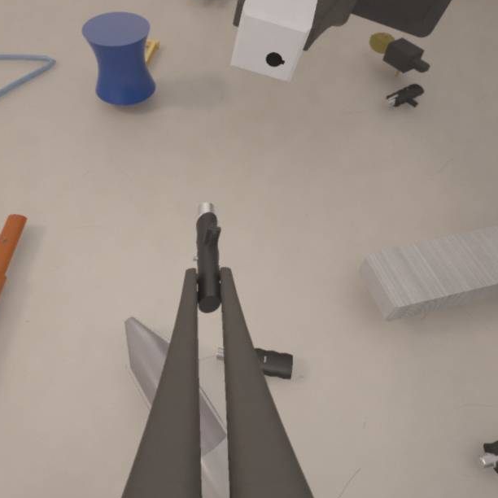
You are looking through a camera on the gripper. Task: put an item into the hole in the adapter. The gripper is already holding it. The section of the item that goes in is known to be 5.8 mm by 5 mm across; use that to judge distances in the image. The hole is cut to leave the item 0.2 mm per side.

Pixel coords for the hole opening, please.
[273, 59]
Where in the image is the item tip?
[206, 207]
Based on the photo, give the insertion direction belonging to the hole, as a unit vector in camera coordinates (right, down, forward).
[0.25, -0.87, 0.44]
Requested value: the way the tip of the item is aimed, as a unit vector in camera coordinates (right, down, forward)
[-0.03, -0.85, 0.52]
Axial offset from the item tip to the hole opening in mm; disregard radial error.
53 mm
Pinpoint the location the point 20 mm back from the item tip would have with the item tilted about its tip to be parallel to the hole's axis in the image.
[187, 269]
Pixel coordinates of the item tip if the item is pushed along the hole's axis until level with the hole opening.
[244, 80]
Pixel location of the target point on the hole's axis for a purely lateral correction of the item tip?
[238, 193]
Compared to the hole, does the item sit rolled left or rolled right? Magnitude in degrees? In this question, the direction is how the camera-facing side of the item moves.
1° left
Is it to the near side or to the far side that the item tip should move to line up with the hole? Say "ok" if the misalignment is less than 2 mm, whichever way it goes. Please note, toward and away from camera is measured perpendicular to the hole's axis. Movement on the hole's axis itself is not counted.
near side
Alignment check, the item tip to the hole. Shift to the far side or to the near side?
near side
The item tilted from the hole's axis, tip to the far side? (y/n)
yes
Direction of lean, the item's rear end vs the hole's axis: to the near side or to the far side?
near side
